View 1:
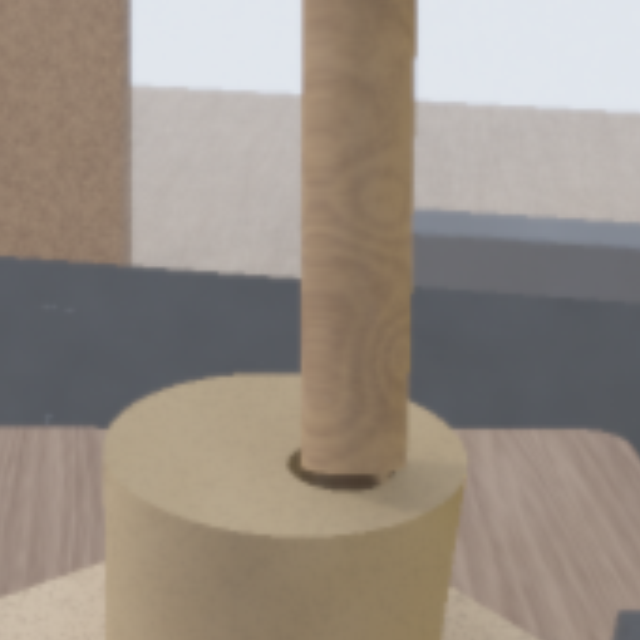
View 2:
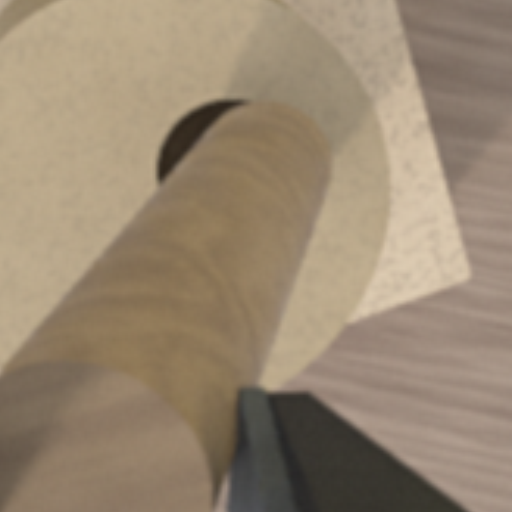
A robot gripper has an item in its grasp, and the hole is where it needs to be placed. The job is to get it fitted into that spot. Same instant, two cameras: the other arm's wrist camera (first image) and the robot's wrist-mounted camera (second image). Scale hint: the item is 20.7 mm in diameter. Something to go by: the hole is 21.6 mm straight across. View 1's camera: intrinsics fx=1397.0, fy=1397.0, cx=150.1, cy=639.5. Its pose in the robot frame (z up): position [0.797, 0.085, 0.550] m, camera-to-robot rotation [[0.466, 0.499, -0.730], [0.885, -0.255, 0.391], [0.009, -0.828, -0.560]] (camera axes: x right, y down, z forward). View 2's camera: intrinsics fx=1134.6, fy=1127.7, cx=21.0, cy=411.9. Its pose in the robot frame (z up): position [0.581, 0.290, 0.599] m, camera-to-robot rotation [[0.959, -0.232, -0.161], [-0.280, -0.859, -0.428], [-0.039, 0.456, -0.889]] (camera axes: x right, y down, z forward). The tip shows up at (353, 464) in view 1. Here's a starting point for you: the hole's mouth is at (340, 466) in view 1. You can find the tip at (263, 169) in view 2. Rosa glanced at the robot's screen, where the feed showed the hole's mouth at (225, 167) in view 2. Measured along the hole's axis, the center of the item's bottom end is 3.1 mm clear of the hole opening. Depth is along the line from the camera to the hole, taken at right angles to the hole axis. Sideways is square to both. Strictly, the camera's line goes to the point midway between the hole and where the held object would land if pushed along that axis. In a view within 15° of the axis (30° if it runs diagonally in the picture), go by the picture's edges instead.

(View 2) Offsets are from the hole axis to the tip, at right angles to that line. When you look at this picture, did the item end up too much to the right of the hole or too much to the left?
right

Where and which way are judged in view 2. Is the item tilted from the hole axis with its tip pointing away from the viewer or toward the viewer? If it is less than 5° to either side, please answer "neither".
Away

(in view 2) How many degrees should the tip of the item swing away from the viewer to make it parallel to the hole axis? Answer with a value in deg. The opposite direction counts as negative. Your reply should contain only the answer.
-9
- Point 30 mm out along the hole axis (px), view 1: (354, 324)
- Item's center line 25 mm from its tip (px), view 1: (355, 335)
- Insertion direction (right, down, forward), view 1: [-0.01, 0.83, 0.56]
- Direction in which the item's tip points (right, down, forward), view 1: [0.03, 0.95, 0.31]
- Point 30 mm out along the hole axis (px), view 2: (251, 226)
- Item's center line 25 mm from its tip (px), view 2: (238, 212)
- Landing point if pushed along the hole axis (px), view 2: (260, 163)
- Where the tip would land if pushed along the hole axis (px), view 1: (352, 478)

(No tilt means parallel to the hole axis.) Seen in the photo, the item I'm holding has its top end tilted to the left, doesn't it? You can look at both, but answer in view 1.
Yes

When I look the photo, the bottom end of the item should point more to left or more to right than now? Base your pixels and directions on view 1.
left
